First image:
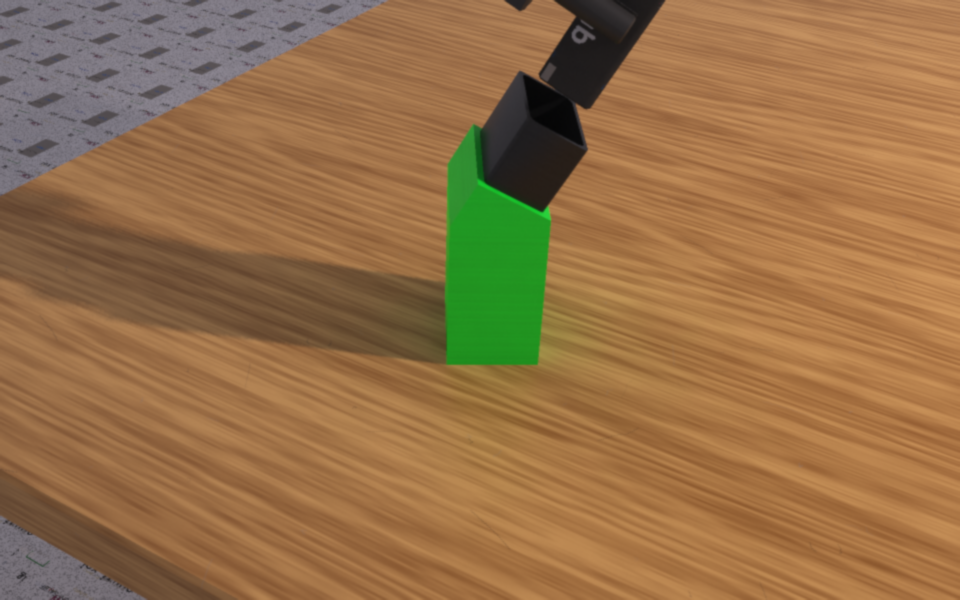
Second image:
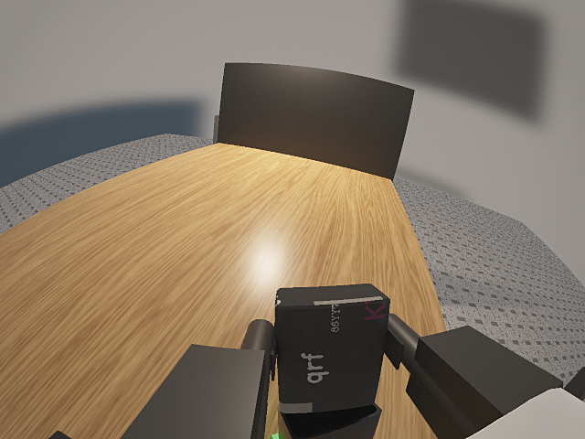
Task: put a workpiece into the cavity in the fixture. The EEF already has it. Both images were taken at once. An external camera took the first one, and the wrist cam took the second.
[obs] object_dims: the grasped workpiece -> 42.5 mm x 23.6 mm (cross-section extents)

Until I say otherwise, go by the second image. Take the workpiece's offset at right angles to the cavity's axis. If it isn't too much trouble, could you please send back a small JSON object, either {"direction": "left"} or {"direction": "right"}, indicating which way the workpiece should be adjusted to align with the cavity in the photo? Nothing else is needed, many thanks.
{"direction": "right"}

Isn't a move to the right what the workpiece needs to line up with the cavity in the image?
Yes

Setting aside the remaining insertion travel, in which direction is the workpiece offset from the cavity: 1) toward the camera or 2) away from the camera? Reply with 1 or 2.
1

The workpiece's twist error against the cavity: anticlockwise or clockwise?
The twist error is clockwise.
